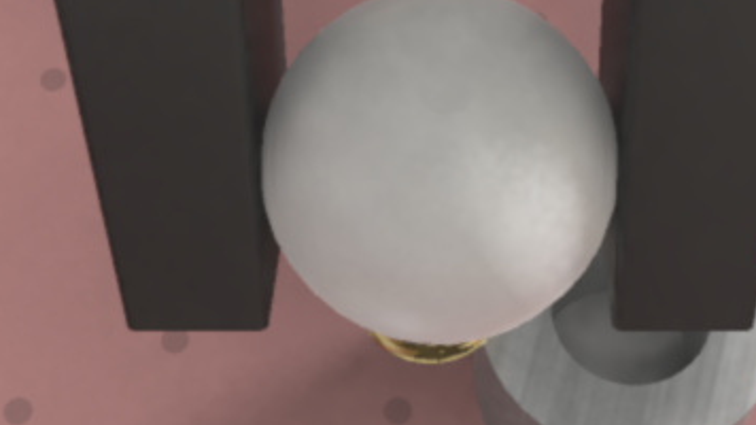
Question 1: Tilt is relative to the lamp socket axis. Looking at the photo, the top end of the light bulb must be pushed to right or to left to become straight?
left
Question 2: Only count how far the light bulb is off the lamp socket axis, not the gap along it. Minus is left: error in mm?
-15.6 mm
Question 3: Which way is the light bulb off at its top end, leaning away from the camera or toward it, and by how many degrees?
Toward the camera, 3.8°
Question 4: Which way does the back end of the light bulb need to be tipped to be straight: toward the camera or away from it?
The back end needs to be tipped away from the camera.
